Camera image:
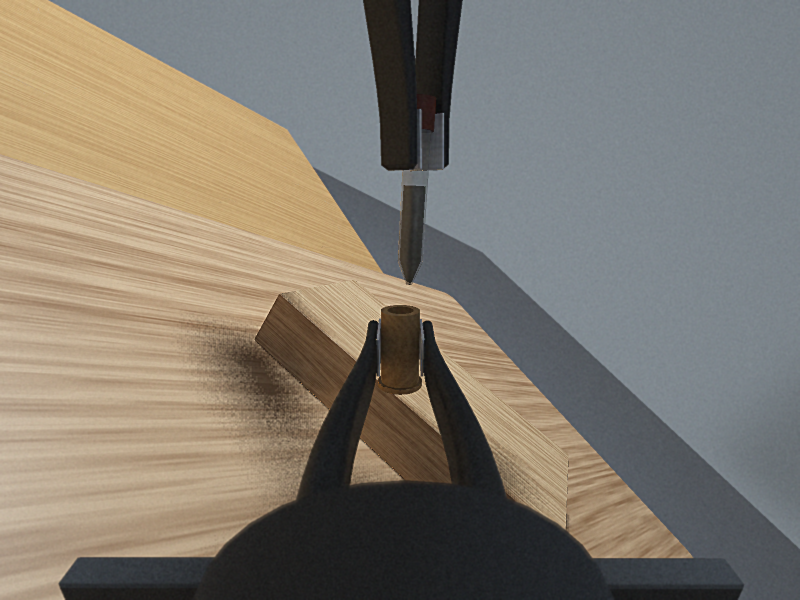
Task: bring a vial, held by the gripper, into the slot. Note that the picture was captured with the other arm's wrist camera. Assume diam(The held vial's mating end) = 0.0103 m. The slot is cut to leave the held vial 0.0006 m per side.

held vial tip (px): [408, 284]
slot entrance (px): [400, 310]
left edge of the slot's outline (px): [387, 310]
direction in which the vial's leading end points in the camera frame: [-0.05, 0.97, 0.25]
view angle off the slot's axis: 74°
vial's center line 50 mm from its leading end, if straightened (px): [410, 157]
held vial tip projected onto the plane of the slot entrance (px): [408, 312]
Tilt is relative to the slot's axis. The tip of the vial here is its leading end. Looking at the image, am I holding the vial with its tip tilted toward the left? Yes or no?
Yes
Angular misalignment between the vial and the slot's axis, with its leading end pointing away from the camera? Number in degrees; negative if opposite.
-1
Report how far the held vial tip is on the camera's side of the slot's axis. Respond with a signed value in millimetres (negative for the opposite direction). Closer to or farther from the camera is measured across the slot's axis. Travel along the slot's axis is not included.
+4
